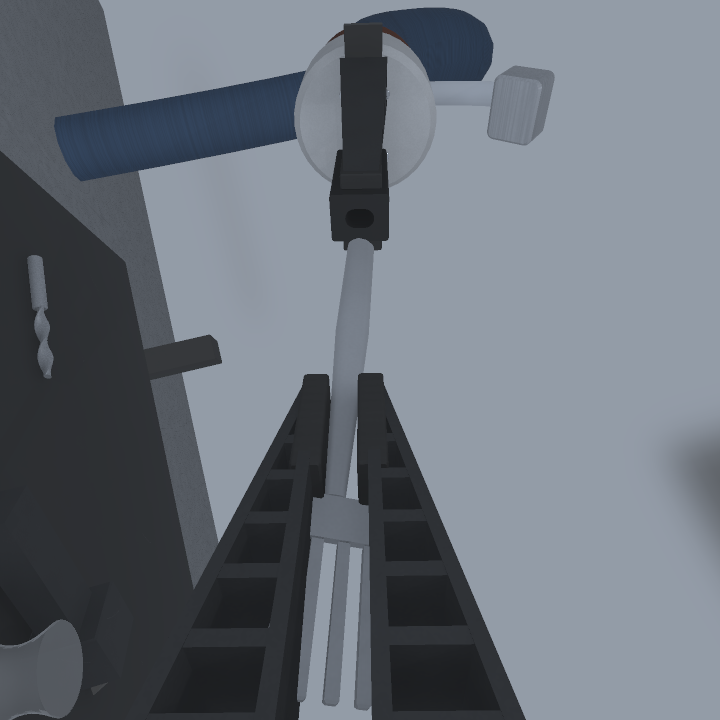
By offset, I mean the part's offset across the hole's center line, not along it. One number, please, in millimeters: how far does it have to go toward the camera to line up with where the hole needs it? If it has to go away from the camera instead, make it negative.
+3 mm
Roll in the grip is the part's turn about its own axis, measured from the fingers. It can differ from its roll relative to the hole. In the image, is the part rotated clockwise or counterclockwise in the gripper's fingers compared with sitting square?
clockwise
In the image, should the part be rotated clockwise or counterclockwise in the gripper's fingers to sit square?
counterclockwise
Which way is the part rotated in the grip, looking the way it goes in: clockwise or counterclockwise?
clockwise
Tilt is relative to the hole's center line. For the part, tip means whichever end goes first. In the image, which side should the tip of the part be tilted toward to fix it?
Left
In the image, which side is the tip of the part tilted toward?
Right
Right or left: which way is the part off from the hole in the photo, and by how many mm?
Right, 1 mm
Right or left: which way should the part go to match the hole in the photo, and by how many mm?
Left, 1 mm
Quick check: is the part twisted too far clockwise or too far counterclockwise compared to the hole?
clockwise
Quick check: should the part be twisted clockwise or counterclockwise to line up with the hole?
counterclockwise
